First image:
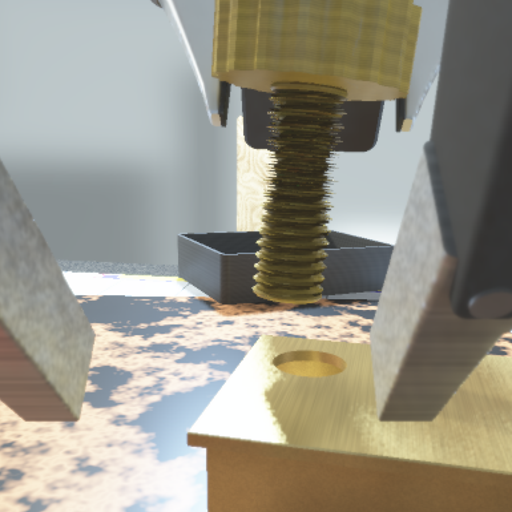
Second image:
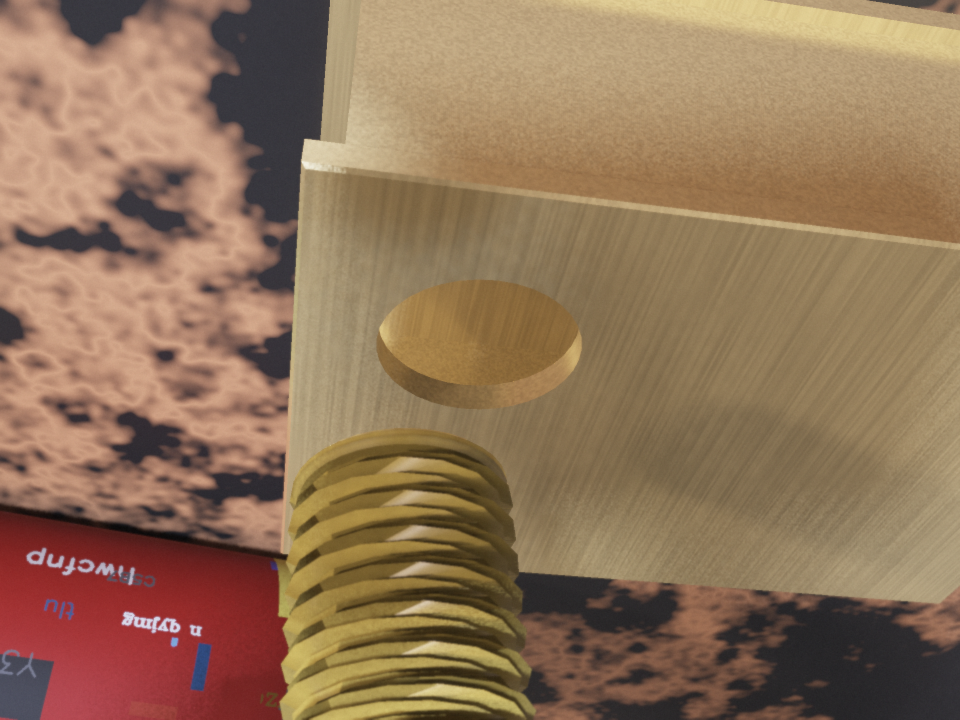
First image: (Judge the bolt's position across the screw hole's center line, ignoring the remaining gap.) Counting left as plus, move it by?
-7.2 mm

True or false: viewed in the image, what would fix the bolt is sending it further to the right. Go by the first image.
True

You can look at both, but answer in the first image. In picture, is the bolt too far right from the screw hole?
No

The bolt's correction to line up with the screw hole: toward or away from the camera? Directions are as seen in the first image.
Toward

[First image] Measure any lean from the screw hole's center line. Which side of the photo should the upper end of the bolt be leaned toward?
The left.

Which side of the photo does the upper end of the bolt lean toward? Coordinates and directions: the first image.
The right.

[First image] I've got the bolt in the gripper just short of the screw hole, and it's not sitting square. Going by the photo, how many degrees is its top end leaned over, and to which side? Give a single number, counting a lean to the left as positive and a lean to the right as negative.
-4°
